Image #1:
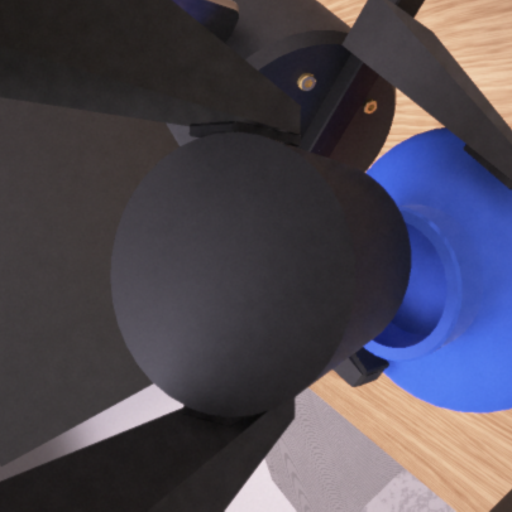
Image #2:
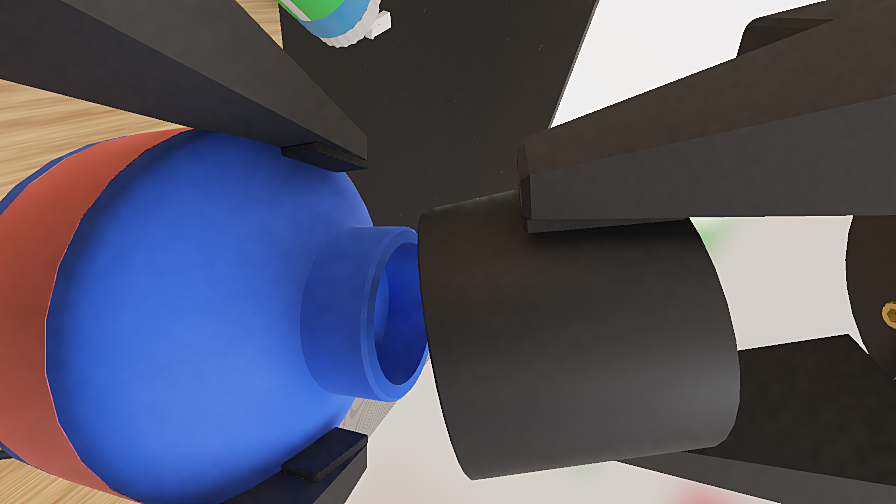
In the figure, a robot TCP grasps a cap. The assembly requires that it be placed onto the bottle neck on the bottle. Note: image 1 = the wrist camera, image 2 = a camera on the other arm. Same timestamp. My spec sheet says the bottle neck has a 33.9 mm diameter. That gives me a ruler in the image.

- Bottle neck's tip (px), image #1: [389, 283]
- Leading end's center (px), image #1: [317, 256]
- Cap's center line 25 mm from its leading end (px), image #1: [242, 268]
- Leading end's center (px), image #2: [451, 333]
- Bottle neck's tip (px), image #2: [408, 311]
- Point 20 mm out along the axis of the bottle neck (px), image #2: [509, 317]
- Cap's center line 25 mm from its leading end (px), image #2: [612, 303]
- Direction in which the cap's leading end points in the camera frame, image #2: [-0.97, 0.21, 0.11]
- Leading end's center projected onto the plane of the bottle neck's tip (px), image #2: [381, 327]
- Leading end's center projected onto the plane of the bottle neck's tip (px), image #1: [355, 251]
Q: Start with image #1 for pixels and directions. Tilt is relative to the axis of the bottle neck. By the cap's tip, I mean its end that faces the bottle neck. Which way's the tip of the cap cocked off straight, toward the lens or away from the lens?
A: Away
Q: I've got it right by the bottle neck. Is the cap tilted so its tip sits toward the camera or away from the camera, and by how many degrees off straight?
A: Tip away from the camera, 16.6°
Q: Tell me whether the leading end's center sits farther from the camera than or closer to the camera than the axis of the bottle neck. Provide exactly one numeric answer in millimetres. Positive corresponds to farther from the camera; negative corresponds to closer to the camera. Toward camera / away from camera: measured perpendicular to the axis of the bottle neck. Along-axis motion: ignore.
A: 7.6
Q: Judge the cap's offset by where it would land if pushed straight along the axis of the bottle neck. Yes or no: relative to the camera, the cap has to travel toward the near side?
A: Yes
